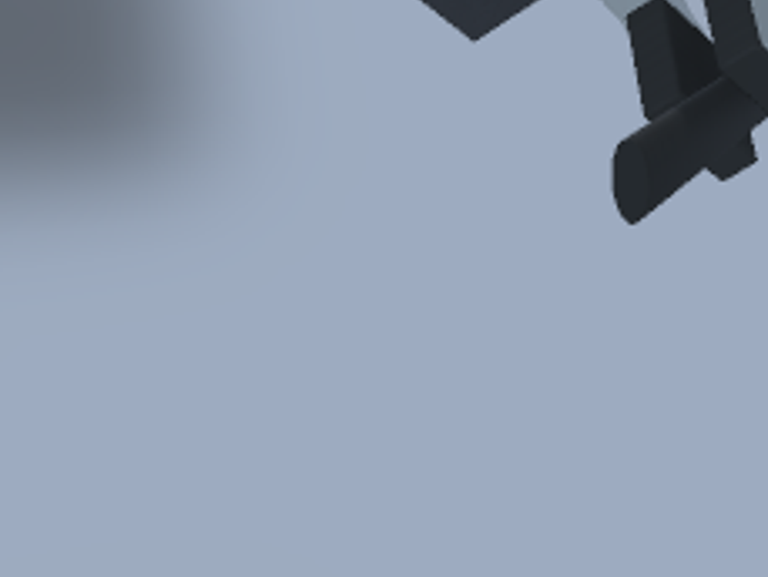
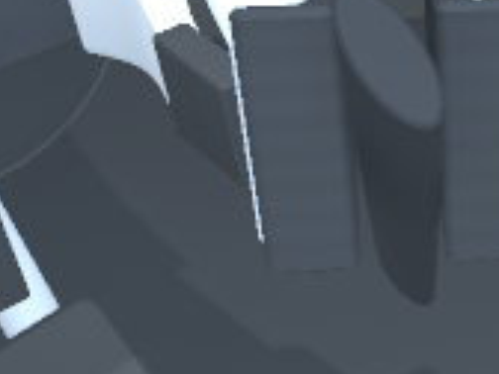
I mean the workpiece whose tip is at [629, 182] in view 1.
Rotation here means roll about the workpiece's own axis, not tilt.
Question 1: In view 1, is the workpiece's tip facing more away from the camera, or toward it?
Toward
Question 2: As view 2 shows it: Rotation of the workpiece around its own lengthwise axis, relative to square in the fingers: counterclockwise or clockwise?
Counterclockwise
